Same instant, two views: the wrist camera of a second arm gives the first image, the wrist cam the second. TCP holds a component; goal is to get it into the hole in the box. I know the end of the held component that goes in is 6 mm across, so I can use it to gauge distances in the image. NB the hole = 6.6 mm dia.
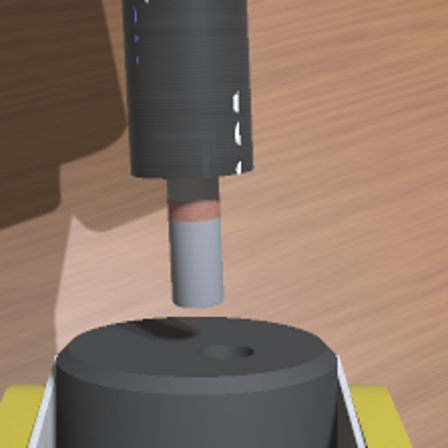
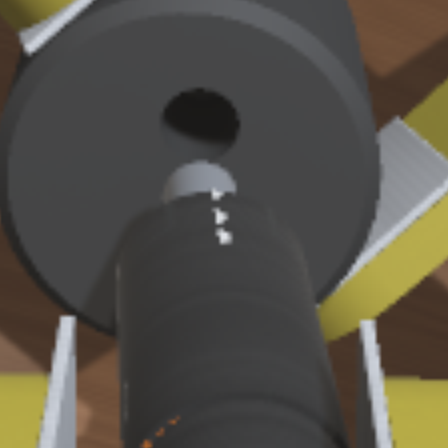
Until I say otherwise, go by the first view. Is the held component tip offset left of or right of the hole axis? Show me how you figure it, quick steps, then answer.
Tip at (198, 301), hole at (225, 351)
Gap along the axis ≈ 5.2 mm
Pushed straight in, it lands at (198, 346)
Its miss has a component of 27.3 px left
Scale that way ≈ 8.71 px/mm
Offset = 27.3 / 8.71 = 3.1 mm
=> left
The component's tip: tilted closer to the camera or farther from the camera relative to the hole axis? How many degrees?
3° farther
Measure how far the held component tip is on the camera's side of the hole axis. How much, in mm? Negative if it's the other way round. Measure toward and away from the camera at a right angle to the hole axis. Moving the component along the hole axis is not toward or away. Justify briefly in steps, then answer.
The first view: tip at (198, 301), hole at (225, 351)
The second view: tip at (199, 195), hole at (199, 125)
Let g be the gap along the axis, d the offset away from the first view's camera, and s the offset to the right in the first view
s ≈ -3.1 mm
In the first view it looks 5.6 mm out along the axis: 0.97 g + 0.24 d = 5.6
In the second view it looks 0.2 mm across the axis (right is positive): -0.76 d - 0.65 s = 0.2
Solving: g = 5.2 mm, d = 2.4 mm
=> -2.4
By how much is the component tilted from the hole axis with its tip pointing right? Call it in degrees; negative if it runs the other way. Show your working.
Tip at (198, 301)
30 mm back along its center line: (186, 39)
If it were straight, that would be at (198, 40)
The difference has a component of 11.9 px left
At about 8.83 px/mm, that's 11.9 / 8.83 = 1.3 mm
Its tail end leans asin(1.3 / 30) = 2° that way, so its tip points right
=> 2
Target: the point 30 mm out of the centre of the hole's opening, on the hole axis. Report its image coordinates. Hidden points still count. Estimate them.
(225, 85)
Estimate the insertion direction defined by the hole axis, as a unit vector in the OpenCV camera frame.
[0.00, 1.00, 0.06]
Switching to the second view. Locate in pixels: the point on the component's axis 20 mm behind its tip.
(215, 309)
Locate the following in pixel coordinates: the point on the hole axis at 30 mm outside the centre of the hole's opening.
(193, 288)
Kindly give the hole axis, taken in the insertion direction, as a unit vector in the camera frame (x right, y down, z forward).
[0.01, -0.27, 0.96]
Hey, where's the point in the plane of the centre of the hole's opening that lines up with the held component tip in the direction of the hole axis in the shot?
(200, 170)
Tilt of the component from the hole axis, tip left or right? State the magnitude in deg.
4° left
